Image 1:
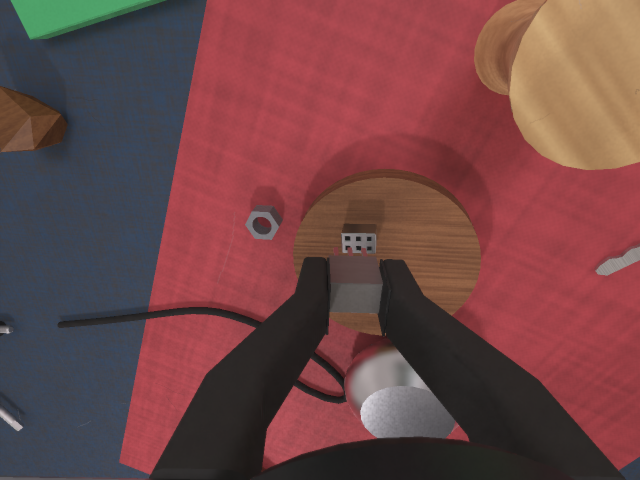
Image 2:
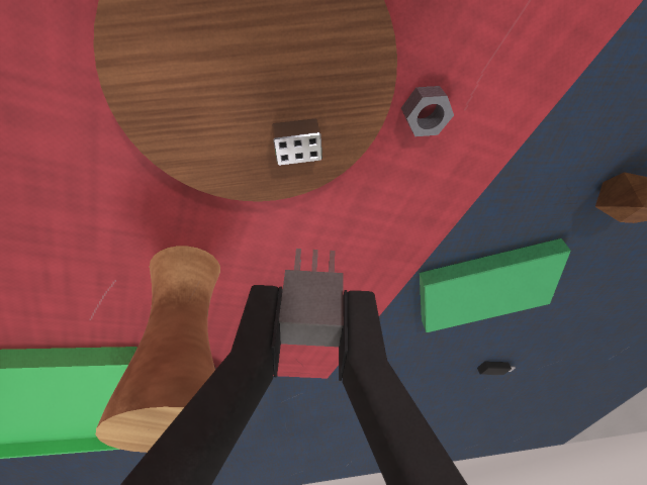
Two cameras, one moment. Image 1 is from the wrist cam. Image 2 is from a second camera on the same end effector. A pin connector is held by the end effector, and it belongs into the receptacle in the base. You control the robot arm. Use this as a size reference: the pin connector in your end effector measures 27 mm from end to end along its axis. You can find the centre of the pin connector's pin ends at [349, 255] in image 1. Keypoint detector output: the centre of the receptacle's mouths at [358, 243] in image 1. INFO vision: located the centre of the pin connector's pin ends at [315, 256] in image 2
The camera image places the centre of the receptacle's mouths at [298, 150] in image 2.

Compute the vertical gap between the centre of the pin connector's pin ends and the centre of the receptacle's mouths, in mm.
35.7 mm
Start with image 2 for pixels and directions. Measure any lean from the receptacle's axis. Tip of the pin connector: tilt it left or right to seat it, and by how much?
Left by 10°
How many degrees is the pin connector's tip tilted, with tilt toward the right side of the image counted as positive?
10°
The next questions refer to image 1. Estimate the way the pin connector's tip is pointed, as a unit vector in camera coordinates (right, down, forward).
[0.00, -0.46, 0.89]
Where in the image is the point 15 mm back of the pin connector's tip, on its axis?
[352, 277]
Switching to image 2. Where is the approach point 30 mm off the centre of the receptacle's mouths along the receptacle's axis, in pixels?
[308, 207]
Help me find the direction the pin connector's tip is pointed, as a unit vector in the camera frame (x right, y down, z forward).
[0.03, -0.74, 0.67]
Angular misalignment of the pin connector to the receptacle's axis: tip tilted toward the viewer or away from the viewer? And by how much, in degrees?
0°
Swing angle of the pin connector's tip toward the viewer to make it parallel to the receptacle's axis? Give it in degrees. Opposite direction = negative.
0
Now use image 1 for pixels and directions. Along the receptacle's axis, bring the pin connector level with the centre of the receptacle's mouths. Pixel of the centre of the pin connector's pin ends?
[357, 214]
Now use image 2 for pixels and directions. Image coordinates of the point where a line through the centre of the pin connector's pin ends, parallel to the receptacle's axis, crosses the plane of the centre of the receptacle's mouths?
[303, 185]
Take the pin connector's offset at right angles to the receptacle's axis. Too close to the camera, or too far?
Too far.
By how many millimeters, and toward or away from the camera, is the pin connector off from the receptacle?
15.1 mm away from the camera.
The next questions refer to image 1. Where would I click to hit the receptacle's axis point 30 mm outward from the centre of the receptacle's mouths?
[352, 280]
